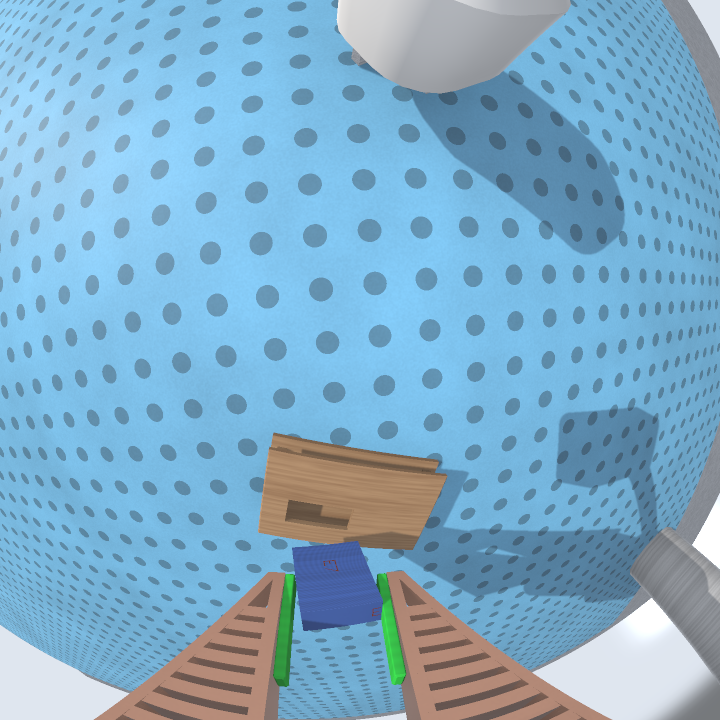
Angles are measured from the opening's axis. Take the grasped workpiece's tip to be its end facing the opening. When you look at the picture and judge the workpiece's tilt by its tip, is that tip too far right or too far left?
The tip is too far left.

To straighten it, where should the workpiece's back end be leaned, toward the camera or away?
It should be leaned away from the camera.

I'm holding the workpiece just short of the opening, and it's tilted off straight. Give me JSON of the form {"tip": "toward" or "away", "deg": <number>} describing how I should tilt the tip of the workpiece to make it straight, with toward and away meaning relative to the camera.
{"tip": "toward", "deg": 7.2}

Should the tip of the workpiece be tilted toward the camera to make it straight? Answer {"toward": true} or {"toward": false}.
{"toward": true}

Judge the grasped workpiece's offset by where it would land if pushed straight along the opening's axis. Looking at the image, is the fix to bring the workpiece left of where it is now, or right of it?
The fix is to bring it left.

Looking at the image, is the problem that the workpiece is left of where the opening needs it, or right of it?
It's right of it.

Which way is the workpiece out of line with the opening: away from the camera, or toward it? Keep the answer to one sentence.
It is out of line away from the camera.

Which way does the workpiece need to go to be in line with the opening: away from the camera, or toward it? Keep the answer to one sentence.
It needs to go toward the camera.

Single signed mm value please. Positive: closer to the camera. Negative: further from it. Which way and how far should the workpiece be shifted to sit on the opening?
6

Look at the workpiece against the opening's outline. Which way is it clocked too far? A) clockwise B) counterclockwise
B

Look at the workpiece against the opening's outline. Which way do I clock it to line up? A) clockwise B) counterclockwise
A

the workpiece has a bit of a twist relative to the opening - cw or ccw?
ccw
